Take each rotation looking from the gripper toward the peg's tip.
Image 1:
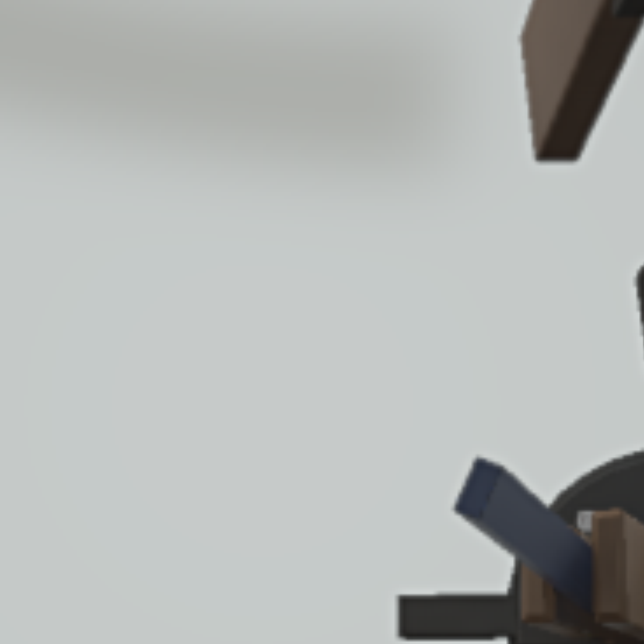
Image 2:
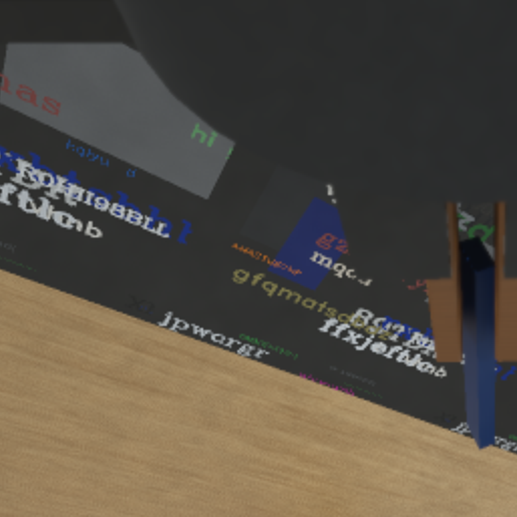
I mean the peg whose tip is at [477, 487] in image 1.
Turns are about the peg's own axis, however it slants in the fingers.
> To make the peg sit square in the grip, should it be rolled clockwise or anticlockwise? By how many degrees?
23° clockwise
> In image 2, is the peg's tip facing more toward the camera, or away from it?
Away
